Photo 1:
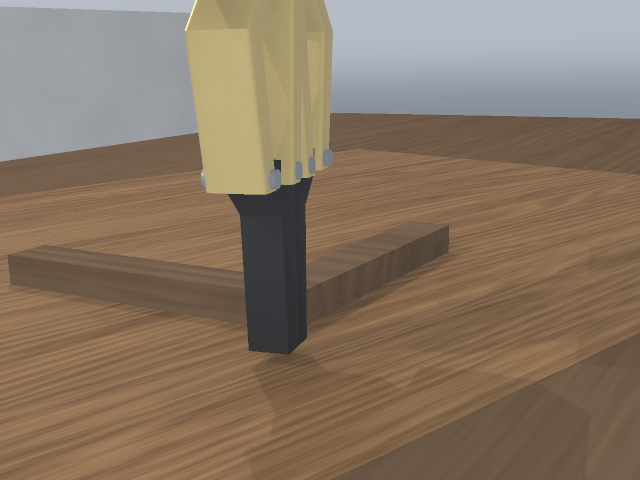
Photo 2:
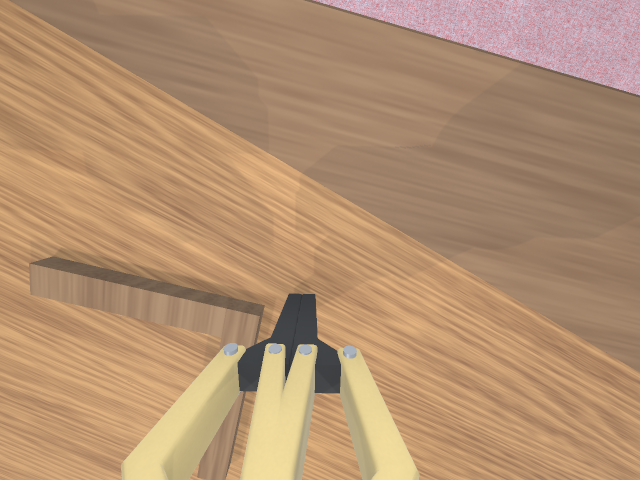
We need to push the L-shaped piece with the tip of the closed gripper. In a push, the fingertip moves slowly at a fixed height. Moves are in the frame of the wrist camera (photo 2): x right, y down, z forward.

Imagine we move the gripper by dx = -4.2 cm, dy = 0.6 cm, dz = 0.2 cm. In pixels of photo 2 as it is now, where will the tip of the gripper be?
(223, 314)

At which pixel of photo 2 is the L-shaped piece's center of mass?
(190, 354)

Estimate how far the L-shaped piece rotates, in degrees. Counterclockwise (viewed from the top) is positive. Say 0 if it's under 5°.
14
